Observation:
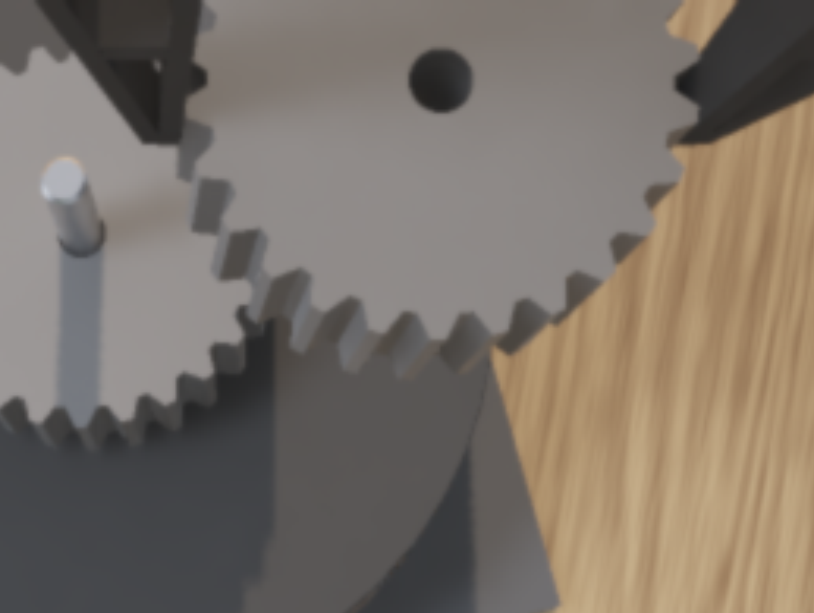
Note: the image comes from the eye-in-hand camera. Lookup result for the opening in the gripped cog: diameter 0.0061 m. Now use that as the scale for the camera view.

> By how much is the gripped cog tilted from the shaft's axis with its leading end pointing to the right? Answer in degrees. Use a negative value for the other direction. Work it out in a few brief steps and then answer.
Leading end at (408, 145)
10 mm back along its center line: (429, 102)
If it were straight, that would be at (418, 102)
The difference has a component of 11.2 px to the right
At about 10.68 px/mm, that's 11.2 / 10.68 = 1.0 mm
Its top leans asin(1.0 / 10) = 6° that way, so its leading end points to the left
=> -6

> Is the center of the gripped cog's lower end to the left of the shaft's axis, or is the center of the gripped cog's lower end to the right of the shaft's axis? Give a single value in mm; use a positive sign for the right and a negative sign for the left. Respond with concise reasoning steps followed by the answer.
Leading end at (408, 145), shaft at (63, 179)
Gap along the axis ≈ 11.3 mm
Pushed straight on, it lands at (398, 187)
Its miss has a component of 334.1 px to the right
Scale that way ≈ 9.06 px/mm
Offset = 334.1 / 9.06 = 36.9 mm
=> 36.9

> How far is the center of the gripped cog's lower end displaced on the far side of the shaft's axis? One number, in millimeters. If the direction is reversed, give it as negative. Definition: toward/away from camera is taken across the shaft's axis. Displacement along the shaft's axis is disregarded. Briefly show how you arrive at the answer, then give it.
Leading end at (408, 145), shaft at (63, 179)
Gap along the axis ≈ 11.3 mm
Pushed straight on, it lands at (398, 187)
Its miss has a component of 39.1 px nearer to the camera
Scale that way ≈ 8.98 px/mm
Offset = 39.1 / 8.98 = 4.4 mm
=> -4.4

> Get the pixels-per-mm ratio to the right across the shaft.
8.9
